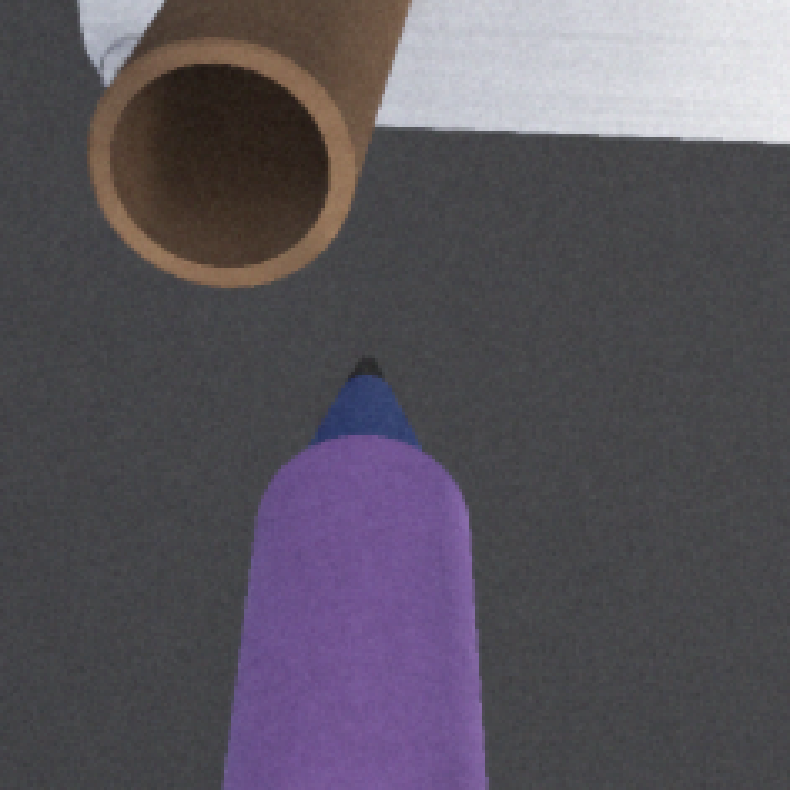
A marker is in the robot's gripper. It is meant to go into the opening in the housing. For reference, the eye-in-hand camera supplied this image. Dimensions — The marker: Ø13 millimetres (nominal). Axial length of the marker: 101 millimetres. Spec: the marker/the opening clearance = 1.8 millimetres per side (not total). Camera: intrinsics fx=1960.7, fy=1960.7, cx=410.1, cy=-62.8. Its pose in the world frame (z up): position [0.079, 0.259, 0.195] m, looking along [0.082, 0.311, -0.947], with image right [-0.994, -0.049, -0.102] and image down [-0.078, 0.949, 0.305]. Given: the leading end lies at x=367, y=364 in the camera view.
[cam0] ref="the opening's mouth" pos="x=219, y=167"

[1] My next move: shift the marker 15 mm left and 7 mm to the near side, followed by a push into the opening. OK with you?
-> Not yet. Tilt the marker's tail end 5° left and 5° to the far side, pivoting on its leading end. Then make that move, and push it straight in.

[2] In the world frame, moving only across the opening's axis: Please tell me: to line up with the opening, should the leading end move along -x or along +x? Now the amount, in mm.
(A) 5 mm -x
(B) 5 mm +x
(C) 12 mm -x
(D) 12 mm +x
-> D

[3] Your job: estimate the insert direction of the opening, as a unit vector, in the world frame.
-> [0.00, 0.00, -1.00]

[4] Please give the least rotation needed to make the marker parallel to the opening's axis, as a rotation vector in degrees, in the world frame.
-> [-3, 6, 0]

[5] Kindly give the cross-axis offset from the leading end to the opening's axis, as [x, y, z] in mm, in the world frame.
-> [12.5, -10.8, 0.0]
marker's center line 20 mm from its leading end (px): x=363, y=514
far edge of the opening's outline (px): x=188, y=261
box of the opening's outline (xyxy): [110, 63, 329, 267]
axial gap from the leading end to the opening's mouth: 8 mm
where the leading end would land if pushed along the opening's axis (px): x=379, y=312
